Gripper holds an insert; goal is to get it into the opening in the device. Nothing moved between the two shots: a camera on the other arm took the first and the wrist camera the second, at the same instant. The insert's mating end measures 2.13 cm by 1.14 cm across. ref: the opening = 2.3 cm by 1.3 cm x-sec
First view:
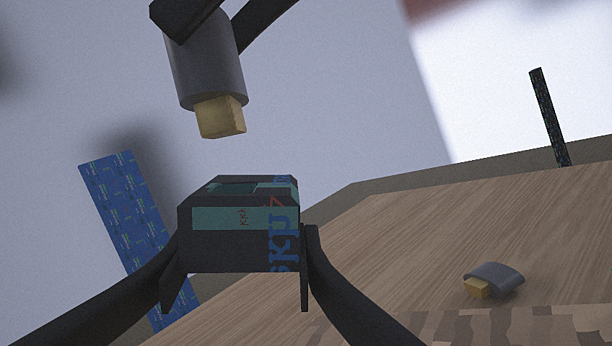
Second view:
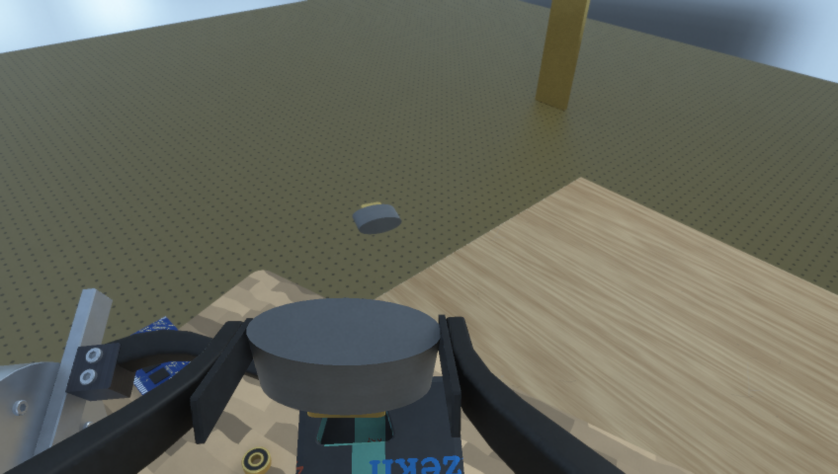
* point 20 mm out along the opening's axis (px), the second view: [349, 404]
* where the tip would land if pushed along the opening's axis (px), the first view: [226, 187]
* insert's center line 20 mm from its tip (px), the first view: [209, 70]
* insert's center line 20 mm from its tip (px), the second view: [346, 361]

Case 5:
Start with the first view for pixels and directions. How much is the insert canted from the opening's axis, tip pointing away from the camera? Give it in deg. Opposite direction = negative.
-6

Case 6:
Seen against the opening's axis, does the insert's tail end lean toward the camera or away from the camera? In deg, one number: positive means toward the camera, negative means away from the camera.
-6
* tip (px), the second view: [347, 399]
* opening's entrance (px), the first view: [234, 187]
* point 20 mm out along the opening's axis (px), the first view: [232, 123]

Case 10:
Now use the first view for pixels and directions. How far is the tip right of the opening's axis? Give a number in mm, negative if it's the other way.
-2
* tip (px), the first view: [225, 135]

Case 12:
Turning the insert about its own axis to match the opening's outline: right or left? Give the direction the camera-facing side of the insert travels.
right
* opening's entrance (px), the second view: [355, 420]
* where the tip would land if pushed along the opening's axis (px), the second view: [352, 412]

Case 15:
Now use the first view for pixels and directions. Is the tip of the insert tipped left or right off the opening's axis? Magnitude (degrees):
12° right

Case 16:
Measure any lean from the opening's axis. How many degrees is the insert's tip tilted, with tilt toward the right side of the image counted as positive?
12°

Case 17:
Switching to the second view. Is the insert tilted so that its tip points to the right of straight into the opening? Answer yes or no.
no

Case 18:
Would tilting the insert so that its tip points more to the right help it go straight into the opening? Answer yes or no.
yes
